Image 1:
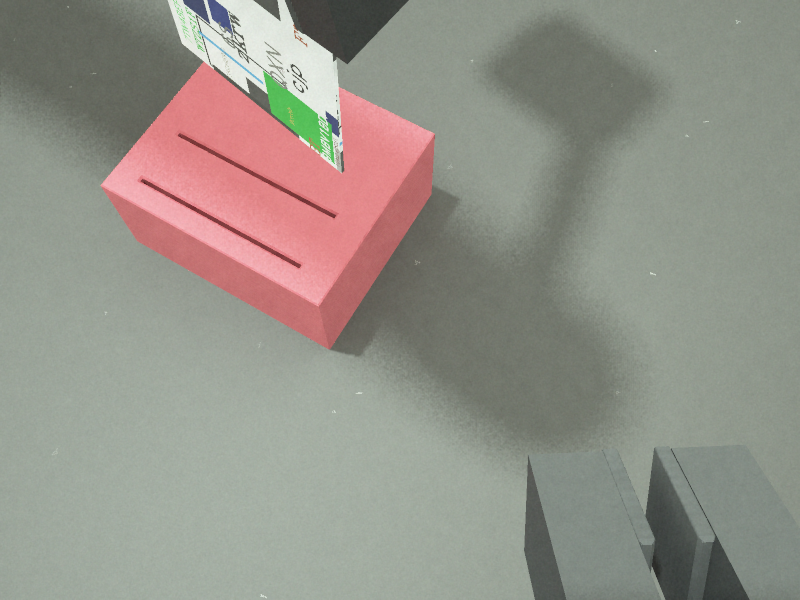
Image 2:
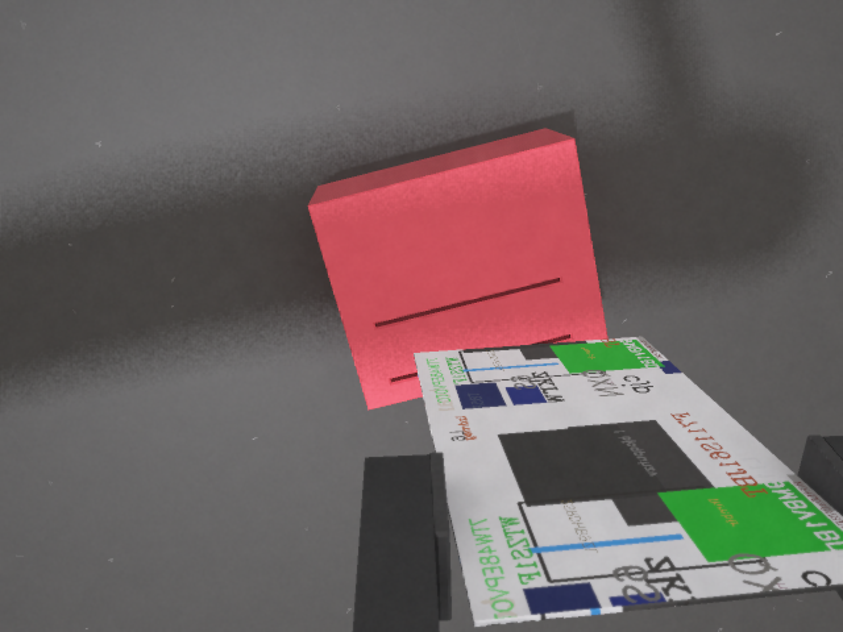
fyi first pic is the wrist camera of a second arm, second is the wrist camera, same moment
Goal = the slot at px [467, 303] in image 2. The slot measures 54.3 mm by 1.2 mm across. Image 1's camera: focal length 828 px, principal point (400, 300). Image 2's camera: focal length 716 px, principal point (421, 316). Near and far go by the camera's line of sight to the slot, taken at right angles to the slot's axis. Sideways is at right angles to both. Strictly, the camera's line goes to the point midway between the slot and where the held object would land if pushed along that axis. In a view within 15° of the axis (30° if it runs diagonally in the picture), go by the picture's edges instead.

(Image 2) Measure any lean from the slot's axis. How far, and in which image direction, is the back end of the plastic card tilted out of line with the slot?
2° to the right
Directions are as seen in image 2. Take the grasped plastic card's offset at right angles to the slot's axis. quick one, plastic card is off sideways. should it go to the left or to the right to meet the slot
to the left
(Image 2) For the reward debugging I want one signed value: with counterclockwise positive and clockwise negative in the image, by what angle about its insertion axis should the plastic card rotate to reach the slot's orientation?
11°
